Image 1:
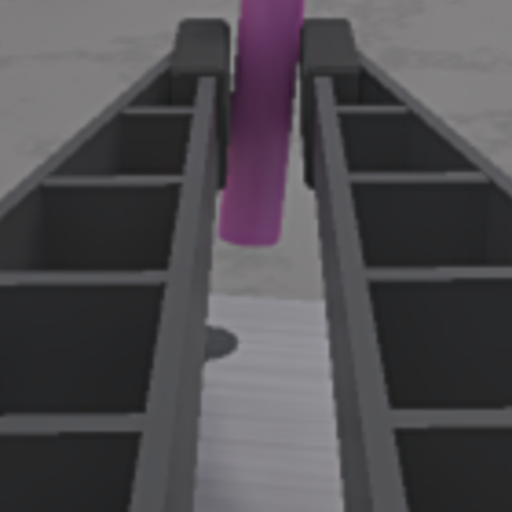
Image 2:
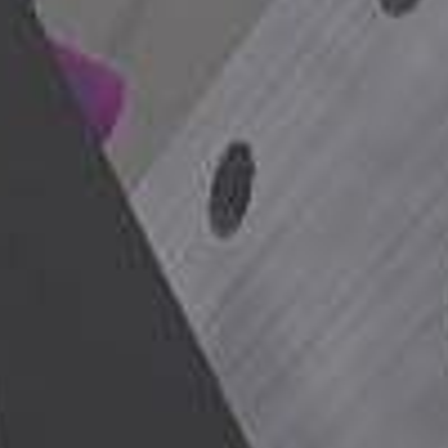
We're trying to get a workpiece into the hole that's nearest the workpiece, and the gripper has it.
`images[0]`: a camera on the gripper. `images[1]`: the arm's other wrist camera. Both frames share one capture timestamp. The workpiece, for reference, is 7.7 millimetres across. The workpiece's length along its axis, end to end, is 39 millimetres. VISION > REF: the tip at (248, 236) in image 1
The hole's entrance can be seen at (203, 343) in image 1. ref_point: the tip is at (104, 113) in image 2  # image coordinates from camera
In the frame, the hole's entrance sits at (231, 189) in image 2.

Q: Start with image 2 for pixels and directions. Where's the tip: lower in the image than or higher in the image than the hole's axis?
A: higher

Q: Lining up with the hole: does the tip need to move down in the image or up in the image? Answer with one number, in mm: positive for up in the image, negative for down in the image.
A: -2.7

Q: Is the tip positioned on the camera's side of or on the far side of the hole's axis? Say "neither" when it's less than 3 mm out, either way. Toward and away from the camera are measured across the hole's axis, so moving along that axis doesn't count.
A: camera's side

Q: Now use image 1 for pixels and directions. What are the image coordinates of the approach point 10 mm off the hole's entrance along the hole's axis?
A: (201, 270)

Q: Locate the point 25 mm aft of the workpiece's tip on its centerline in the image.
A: (269, 35)

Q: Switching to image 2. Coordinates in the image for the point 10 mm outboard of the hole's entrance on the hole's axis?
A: (134, 156)

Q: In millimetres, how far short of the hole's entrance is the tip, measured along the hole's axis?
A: 16.2 mm

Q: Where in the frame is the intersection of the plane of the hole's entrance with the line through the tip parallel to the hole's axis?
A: (267, 169)

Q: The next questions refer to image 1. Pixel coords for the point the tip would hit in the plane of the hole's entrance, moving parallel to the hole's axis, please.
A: (250, 357)
